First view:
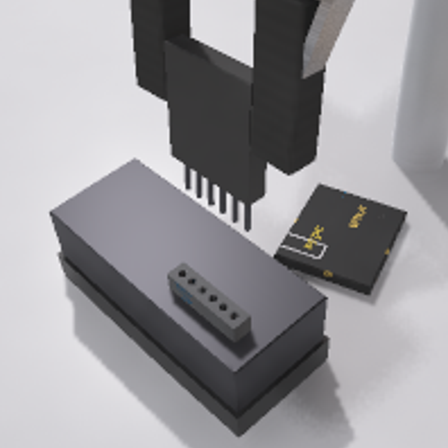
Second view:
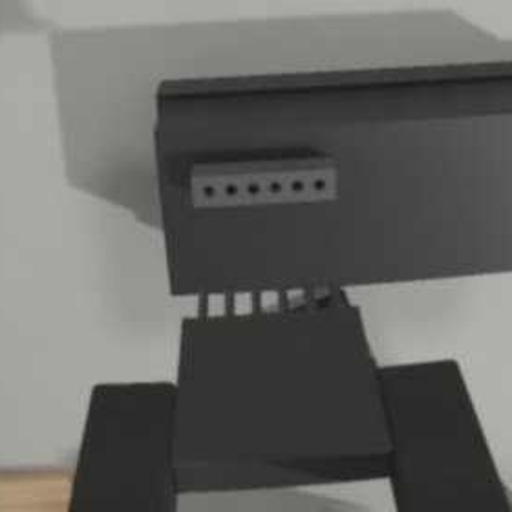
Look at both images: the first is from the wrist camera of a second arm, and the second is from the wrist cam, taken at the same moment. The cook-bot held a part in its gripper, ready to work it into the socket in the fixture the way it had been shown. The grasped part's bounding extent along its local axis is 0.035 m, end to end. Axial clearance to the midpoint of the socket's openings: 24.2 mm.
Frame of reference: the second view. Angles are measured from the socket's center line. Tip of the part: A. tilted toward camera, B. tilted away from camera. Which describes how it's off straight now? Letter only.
A

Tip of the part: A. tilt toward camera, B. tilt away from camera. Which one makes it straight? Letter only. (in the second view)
B

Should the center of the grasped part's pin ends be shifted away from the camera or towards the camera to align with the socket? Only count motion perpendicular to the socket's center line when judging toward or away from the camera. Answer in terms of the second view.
towards

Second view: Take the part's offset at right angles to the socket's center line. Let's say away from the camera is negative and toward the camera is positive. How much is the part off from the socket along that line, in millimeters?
-4.7 mm
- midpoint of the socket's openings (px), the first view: x=207, y=294
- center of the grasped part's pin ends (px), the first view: x=216, y=207
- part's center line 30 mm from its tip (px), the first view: x=215, y=80
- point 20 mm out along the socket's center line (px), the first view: x=200, y=233
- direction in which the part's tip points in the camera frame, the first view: [-0.04, 0.63, 0.77]
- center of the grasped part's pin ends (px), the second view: x=268, y=289
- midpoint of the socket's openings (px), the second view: x=263, y=188
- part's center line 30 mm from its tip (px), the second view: x=280, y=442
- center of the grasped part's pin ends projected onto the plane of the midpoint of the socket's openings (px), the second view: x=264, y=215
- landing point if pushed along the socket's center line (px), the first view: x=223, y=283

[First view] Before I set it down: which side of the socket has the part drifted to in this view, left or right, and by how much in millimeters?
Right, 3.8 millimeters
